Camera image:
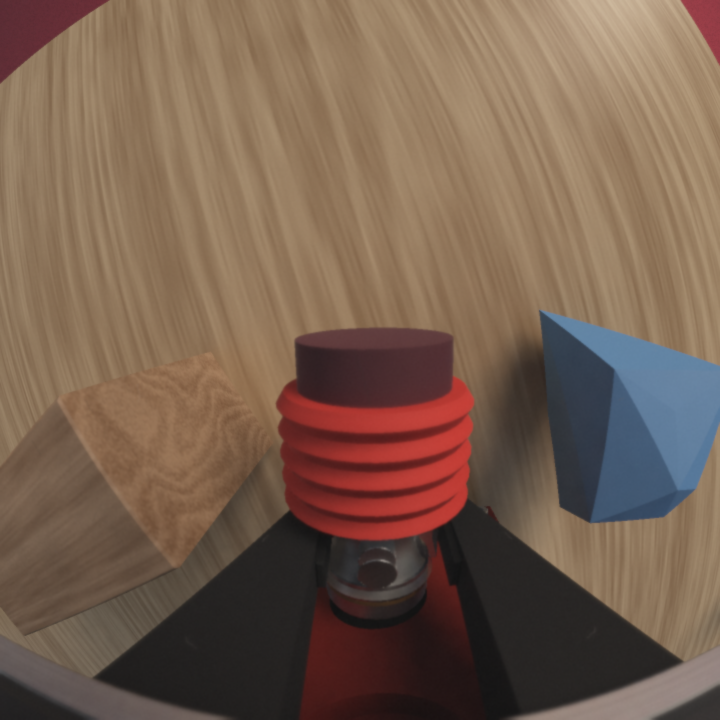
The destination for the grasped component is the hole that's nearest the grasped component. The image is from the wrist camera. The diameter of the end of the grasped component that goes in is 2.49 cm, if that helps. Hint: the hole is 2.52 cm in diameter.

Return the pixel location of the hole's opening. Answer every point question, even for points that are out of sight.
[378, 595]
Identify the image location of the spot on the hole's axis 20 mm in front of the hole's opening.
[368, 533]
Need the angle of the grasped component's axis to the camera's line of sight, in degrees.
47 degrees
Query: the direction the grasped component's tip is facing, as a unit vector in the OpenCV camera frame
[0.02, 0.98, 0.19]
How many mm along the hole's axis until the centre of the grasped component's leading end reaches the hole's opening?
3 mm
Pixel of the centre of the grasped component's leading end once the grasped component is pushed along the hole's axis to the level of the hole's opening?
[377, 595]
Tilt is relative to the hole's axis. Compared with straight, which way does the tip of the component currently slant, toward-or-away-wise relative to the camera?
Away from the camera
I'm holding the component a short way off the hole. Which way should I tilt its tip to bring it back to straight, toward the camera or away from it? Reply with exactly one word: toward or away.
toward
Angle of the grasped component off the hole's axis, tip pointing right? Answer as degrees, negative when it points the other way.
-6
